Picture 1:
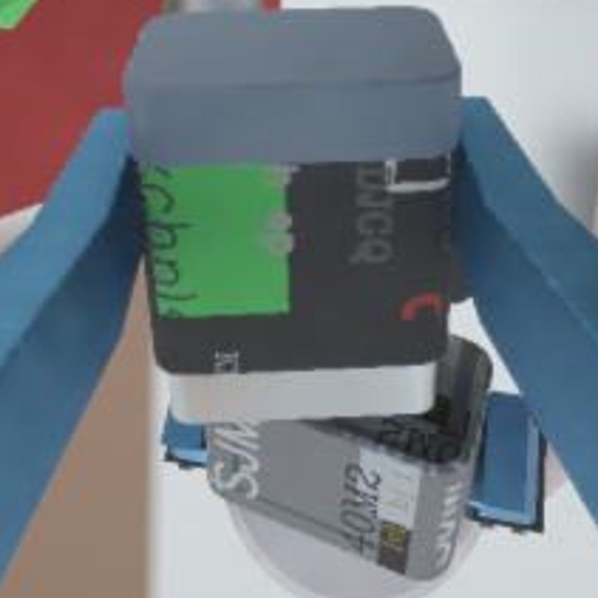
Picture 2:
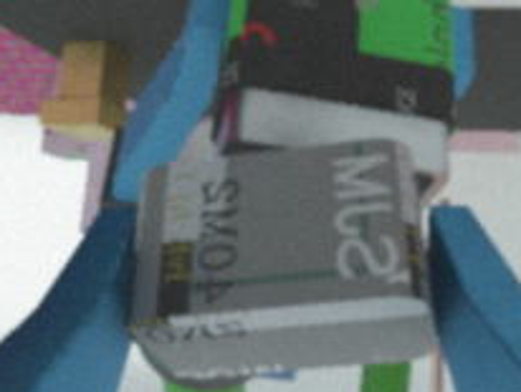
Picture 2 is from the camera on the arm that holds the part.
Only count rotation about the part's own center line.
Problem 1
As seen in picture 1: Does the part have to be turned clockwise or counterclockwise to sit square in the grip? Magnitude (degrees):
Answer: Counterclockwise, 12°
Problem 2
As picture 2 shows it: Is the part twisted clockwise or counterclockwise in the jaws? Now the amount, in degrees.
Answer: Counterclockwise, 12°
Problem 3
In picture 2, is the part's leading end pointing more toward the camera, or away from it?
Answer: Away
